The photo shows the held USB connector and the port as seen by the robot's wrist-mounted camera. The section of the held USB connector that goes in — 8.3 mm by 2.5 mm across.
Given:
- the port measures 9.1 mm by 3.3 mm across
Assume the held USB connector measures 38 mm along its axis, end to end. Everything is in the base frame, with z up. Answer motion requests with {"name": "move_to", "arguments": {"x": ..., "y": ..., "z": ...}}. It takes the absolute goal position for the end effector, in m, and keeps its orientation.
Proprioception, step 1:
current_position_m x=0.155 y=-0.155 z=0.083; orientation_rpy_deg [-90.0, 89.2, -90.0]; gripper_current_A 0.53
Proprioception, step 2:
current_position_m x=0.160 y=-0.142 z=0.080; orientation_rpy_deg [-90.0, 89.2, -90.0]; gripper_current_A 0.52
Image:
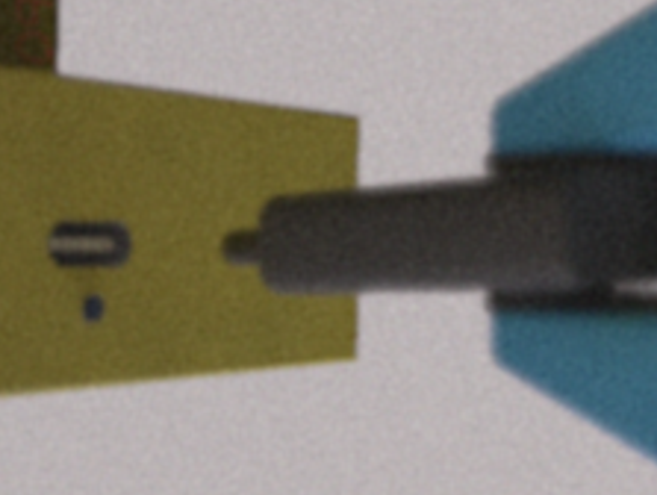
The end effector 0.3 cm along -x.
{"name": "move_to", "arguments": {"x": 0.157, "y": -0.142, "z": 0.080}}
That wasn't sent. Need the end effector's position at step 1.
x=0.155 y=-0.155 z=0.083
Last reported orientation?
[-90.0, 89.2, -90.0]
